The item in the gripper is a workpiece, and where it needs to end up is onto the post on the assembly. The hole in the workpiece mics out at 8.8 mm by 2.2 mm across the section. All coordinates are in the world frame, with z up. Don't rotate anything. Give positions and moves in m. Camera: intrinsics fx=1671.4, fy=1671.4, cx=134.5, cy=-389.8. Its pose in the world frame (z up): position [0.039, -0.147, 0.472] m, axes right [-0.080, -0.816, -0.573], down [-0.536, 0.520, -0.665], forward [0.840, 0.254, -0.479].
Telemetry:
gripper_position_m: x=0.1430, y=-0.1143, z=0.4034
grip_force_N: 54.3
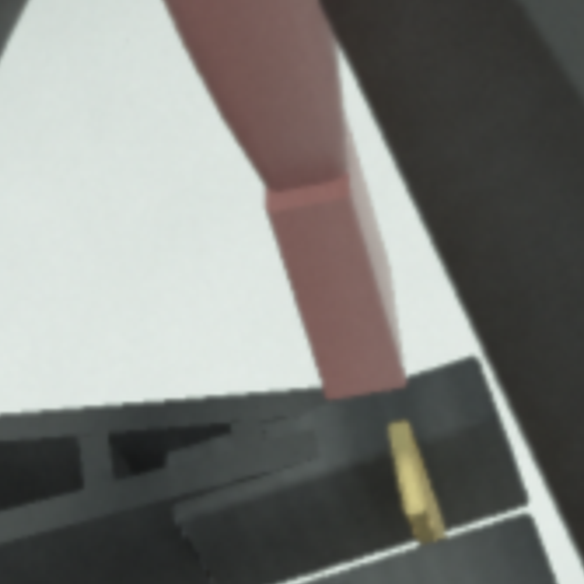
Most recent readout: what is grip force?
54.3 N
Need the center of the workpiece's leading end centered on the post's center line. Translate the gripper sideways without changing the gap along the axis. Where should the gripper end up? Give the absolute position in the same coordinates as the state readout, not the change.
x=0.1395, y=-0.1146, z=0.4033
